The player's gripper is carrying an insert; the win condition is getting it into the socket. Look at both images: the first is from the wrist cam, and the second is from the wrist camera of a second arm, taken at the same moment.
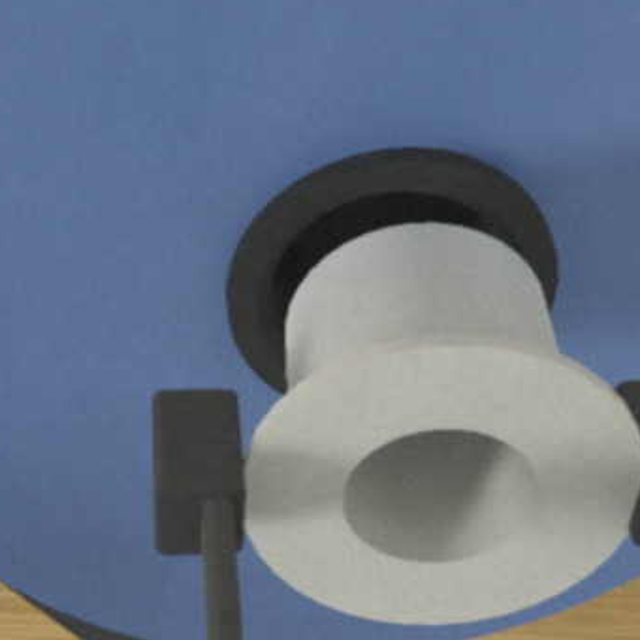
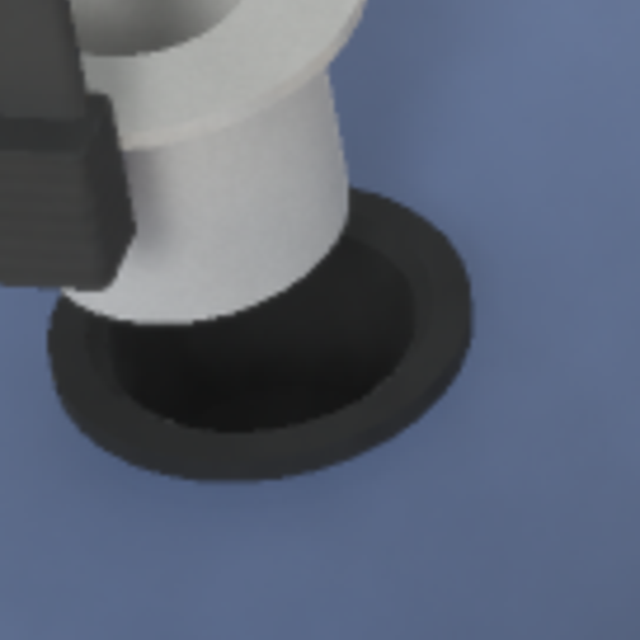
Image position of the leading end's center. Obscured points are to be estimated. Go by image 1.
(414, 329)

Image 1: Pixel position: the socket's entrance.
(391, 299)

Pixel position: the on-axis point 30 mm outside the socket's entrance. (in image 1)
(425, 446)

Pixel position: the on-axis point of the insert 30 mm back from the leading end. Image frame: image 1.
(437, 489)

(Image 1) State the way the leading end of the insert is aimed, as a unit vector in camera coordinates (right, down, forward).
[0.07, -0.66, 0.75]

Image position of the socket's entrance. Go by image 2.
(261, 311)

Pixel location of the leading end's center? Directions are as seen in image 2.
(194, 212)

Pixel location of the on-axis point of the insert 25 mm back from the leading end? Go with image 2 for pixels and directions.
(151, 36)

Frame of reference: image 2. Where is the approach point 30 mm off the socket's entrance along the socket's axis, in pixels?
(227, 100)

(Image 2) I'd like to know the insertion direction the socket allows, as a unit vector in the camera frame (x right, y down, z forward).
[0.00, 0.80, 0.60]

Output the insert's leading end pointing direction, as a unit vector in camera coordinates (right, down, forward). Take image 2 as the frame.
[0.04, 0.76, 0.65]

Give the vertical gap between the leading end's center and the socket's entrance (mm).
13.8 mm

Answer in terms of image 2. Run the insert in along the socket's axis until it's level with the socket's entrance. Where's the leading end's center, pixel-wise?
(210, 306)

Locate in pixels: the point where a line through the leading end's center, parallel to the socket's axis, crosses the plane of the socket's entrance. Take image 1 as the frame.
(398, 266)

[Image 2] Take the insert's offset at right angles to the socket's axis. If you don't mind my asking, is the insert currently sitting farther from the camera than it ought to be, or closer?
farther

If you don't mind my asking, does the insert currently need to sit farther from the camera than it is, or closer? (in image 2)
closer

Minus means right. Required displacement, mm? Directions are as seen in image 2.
-5.5 mm

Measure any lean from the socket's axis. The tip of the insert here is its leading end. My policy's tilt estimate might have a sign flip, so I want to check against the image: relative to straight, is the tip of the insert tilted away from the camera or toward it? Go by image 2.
The tip is tilted away from the camera.

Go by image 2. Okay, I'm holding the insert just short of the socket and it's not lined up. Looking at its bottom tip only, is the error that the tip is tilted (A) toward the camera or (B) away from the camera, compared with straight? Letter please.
B

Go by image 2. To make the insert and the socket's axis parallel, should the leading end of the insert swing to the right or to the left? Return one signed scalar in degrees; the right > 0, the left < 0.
-3

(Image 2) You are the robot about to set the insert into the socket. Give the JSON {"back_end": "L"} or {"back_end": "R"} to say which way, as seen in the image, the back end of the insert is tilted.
{"back_end": "L"}

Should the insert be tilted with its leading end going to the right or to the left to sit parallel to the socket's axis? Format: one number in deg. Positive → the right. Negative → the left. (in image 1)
-3

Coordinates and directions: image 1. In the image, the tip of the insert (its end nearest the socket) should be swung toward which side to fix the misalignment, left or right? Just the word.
left
